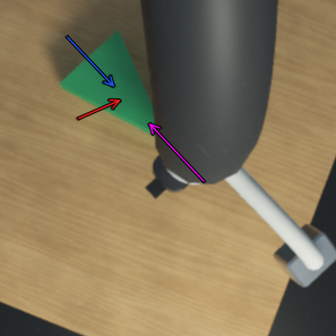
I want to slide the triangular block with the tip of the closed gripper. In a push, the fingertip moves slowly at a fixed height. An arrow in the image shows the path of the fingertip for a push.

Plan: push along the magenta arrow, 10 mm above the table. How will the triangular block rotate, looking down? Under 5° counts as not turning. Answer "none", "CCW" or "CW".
none
